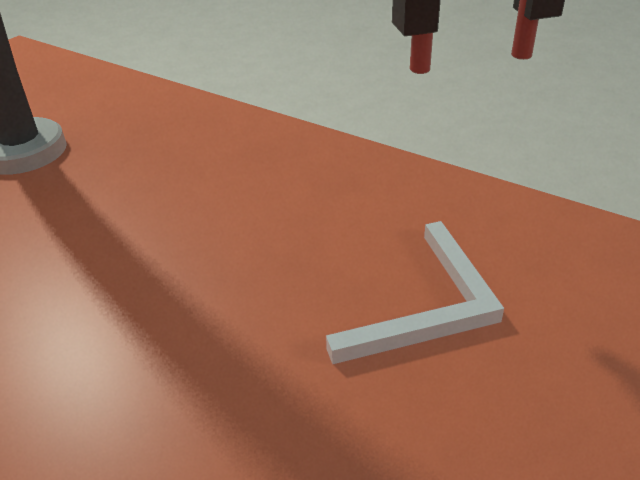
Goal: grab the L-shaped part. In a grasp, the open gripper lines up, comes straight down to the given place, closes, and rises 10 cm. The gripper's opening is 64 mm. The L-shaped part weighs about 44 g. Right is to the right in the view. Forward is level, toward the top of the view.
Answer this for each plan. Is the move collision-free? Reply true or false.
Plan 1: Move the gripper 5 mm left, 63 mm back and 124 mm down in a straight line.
true
